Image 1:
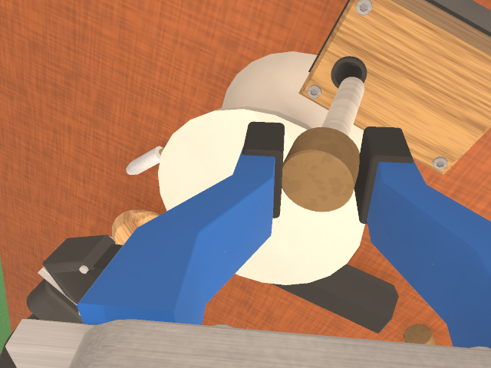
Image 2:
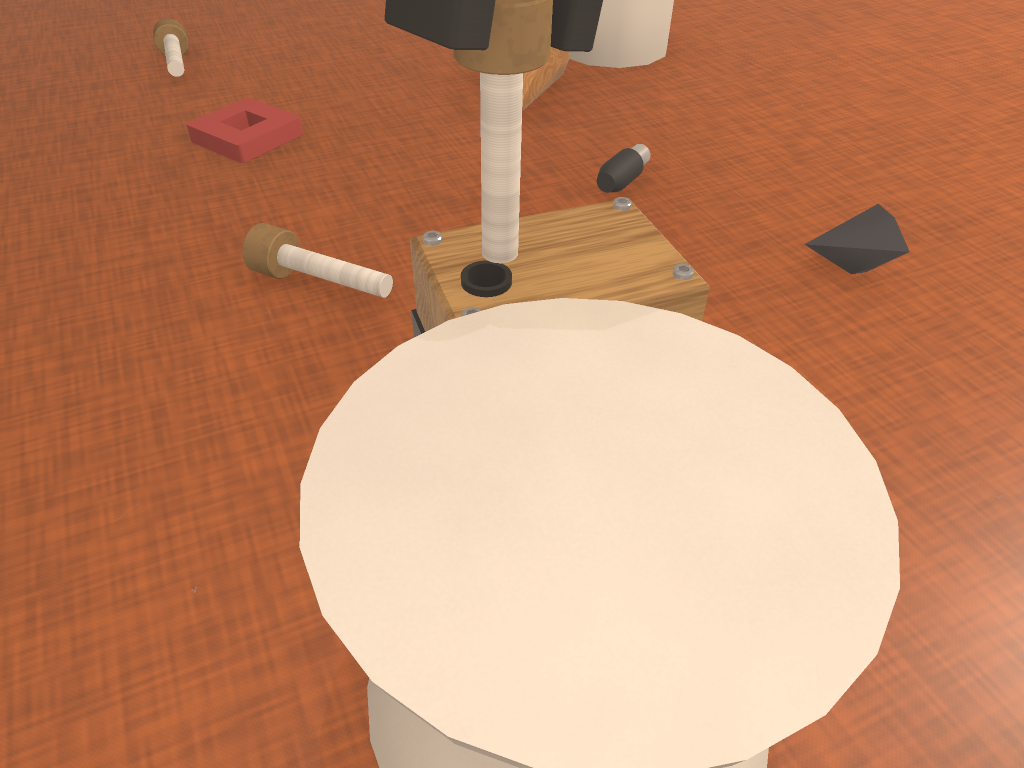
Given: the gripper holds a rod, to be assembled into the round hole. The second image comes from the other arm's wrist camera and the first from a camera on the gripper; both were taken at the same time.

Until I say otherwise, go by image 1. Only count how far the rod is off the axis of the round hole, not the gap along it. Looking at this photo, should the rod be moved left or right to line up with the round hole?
It should be moved left.
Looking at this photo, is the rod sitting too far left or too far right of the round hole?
It's sitting too far right.
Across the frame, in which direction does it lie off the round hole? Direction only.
right
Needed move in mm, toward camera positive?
1.6 mm
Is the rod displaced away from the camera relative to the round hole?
Yes
